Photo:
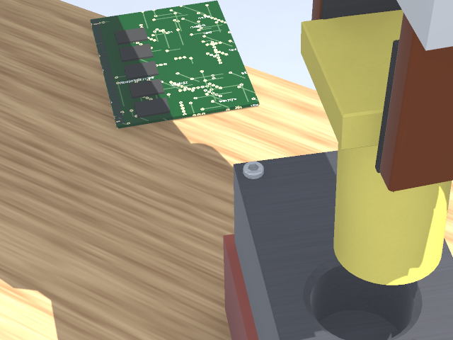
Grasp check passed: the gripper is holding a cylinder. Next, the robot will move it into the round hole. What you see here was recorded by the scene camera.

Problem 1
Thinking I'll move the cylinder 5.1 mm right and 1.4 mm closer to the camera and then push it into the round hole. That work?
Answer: Not yet. That move goes the wrong way. Swing the cylinder's upper end 3.8 degrees closer to the camera, pivoting on its lower end. Move the cylinder 5.1 mm left and 1.4 mm closer to the camera. Then slide it straight in.
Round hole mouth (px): [362, 297]
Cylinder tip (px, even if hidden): [386, 252]
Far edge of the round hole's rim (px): [367, 258]
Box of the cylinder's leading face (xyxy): [341, 221, 433, 284]
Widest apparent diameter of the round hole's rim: 105 px
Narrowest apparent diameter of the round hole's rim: 79 px
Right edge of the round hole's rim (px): [414, 304]
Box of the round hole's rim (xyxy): [310, 258, 414, 338]
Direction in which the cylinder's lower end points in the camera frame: [0.03, 0.77, 0.63]
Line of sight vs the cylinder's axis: 46.5 degrees
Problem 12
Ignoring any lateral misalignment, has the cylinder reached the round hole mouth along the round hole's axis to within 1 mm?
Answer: No
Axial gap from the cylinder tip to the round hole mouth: 18.3 mm
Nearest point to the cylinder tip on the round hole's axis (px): [367, 253]
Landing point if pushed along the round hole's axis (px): [381, 295]
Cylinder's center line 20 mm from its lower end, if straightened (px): [393, 199]
